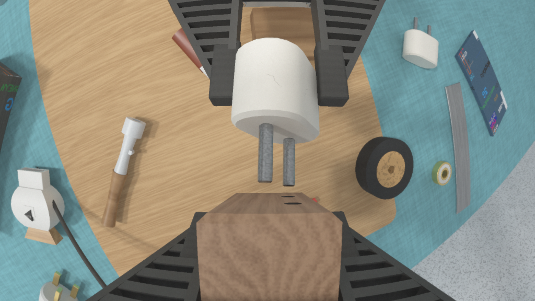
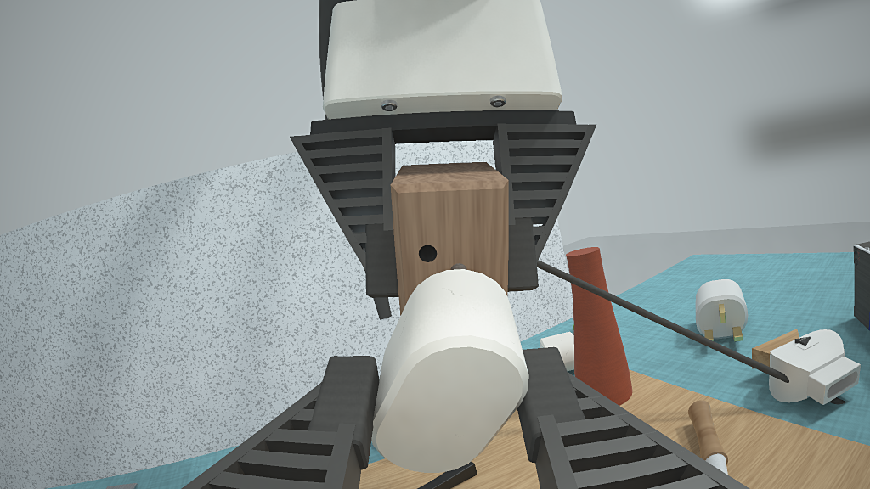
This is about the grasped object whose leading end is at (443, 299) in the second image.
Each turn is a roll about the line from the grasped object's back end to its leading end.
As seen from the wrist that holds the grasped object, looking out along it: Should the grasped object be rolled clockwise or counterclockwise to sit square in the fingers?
Counterclockwise
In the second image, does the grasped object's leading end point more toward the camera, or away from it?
Away
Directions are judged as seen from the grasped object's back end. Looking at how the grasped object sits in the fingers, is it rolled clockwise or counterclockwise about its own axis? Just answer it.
Clockwise
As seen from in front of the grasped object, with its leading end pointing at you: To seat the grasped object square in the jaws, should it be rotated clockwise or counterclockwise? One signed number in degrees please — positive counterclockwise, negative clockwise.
-25
